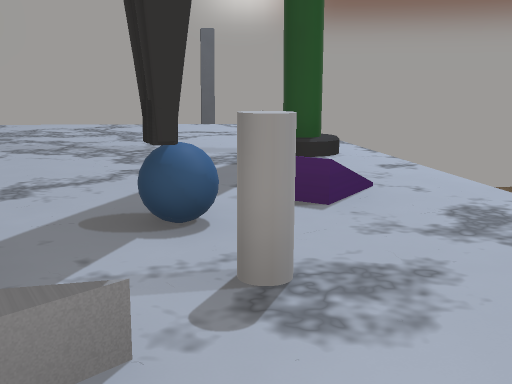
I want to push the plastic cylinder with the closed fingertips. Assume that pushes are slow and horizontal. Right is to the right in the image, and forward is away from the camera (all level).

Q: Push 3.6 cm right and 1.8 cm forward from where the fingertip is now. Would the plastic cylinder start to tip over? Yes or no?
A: Yes
